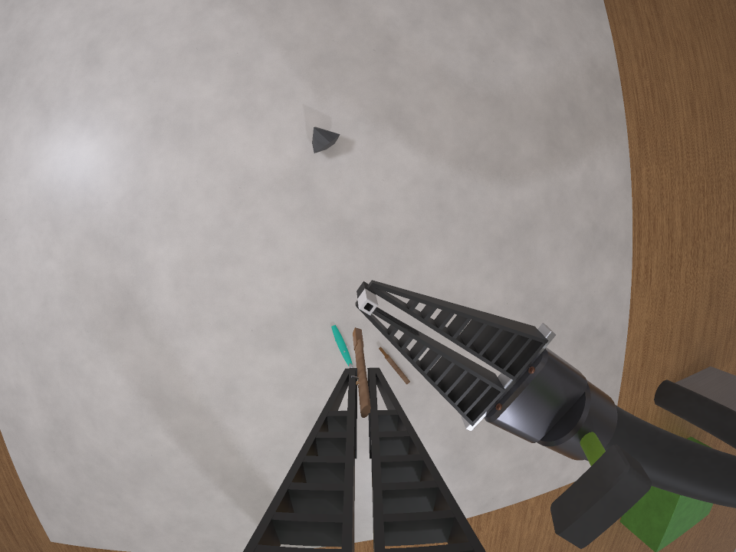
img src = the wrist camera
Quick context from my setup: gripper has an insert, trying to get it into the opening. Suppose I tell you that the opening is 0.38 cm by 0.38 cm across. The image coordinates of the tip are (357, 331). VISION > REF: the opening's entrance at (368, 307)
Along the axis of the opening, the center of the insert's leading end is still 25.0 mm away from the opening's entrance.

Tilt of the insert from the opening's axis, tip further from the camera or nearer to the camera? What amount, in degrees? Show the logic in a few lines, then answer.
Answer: If it were straight, the insert would be seen about 28° from end-on
It's seen about 28° from end-on
Its tail end leans 28 - 28 = 0°
Answer: 0 degrees
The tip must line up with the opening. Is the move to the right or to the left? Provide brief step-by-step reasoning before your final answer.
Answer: Tip at (357, 331), opening at (368, 307)
Gap along the axis ≈ 25.0 mm
Pushed straight in, it lands at (354, 309)
Its miss has a component of 14.0 px to the left
Scale that way ≈ 1.87 px/mm
Offset = 14.0 / 1.87 = 7.5 mm
Answer: right
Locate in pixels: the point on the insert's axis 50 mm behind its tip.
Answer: (363, 393)
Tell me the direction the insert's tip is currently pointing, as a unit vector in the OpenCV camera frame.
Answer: [-0.06, -0.33, 0.94]
